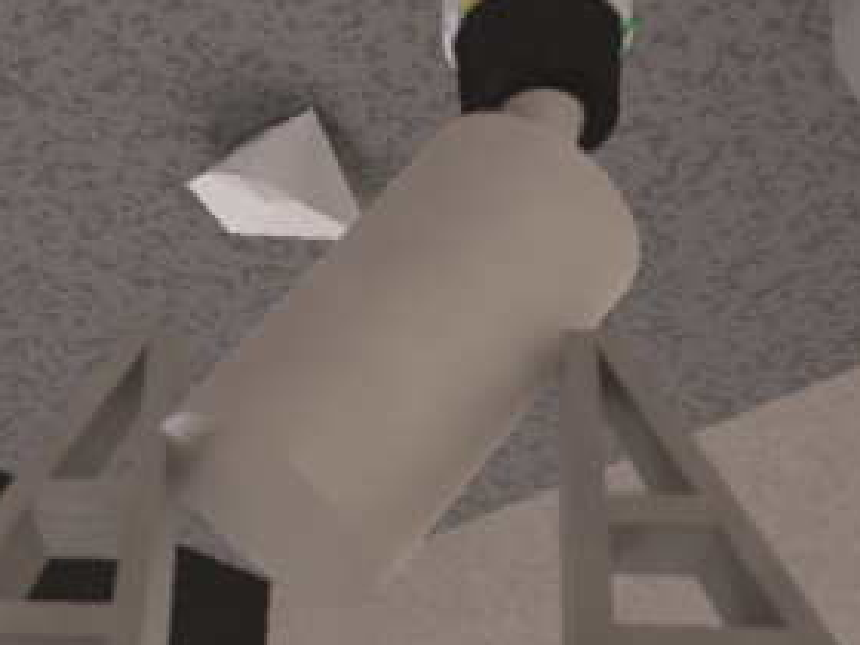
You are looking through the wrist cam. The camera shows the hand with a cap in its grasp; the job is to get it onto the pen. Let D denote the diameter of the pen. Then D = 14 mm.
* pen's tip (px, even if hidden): (541, 172)
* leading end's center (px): (532, 209)
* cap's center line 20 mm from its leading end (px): (376, 386)
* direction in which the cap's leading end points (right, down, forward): [0.63, -0.67, 0.39]
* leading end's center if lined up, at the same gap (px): (544, 247)
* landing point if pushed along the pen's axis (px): (530, 133)

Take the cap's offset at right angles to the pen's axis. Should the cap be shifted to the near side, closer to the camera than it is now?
No

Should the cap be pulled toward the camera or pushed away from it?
pushed

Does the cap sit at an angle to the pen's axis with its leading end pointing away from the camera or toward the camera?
away
